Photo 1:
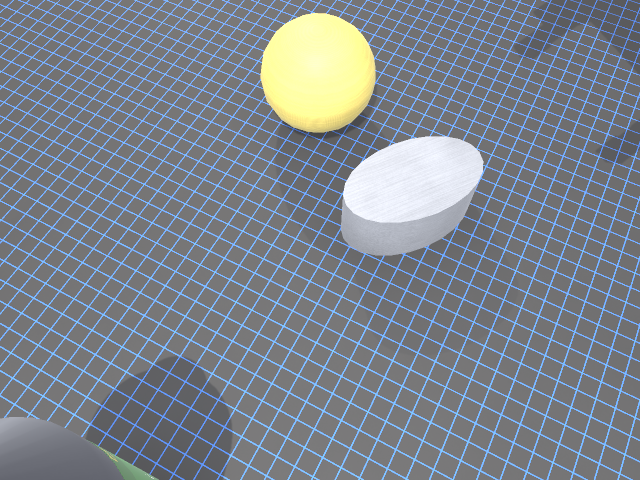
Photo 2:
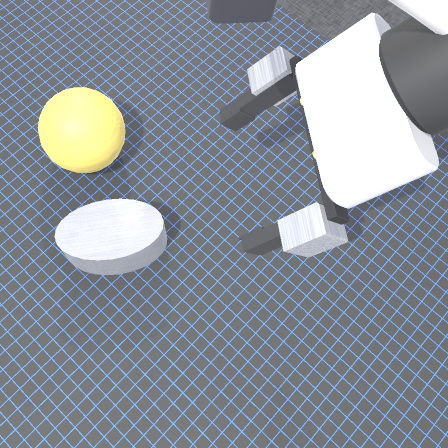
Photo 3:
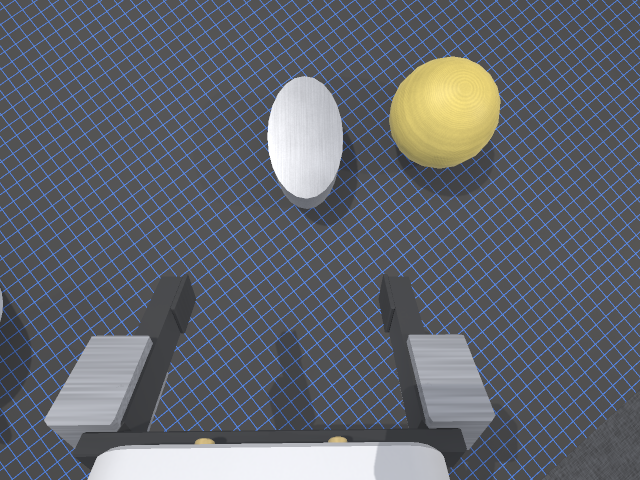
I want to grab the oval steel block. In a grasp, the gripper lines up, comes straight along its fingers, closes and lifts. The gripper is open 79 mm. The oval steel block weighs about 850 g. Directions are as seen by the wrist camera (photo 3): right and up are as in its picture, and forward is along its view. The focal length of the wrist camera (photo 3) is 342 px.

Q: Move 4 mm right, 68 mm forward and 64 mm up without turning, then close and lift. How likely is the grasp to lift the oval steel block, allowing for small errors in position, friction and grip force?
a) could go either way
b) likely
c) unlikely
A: c

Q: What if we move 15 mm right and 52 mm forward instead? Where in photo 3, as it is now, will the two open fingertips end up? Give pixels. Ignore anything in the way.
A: [253, 274] and [391, 274]

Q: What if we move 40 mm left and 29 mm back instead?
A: [42, 298] and [279, 297]

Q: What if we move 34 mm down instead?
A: [192, 368] and [380, 367]

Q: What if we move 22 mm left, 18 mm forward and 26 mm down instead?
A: [159, 336] and [327, 335]
